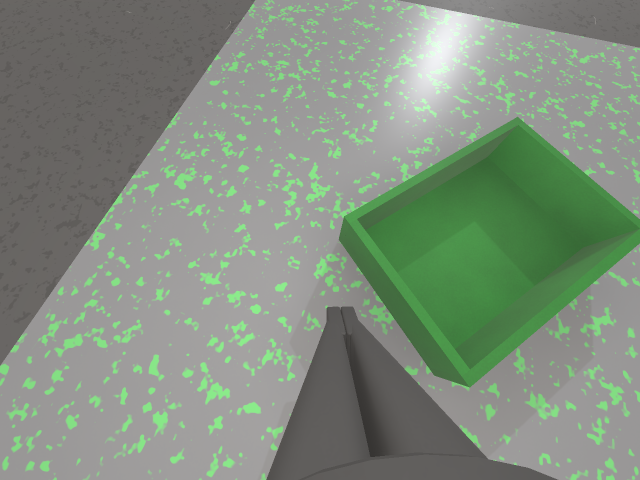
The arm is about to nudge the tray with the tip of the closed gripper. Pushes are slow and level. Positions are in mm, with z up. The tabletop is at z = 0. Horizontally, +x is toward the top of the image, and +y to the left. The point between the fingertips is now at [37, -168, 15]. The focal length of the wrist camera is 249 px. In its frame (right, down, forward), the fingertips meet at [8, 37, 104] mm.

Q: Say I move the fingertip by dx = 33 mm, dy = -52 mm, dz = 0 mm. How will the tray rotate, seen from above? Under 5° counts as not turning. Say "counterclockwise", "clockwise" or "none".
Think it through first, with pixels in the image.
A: The push goes from [340, 330] to [449, 255].
In the image, it goes mostly right.
The center of mass is at [474, 239]. Projected to the push's height, it's at [480, 234].
The push's line passes through the center of mass.
Pushing right, through the center of mass, slides it with almost no turn.
Answer: none

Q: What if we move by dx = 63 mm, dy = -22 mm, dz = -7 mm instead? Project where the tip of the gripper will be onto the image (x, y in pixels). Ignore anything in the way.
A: [376, 205]

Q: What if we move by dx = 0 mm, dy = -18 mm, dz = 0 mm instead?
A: [383, 330]

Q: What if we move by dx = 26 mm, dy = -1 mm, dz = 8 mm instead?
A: [341, 263]

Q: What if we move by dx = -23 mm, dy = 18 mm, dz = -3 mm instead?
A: [295, 391]
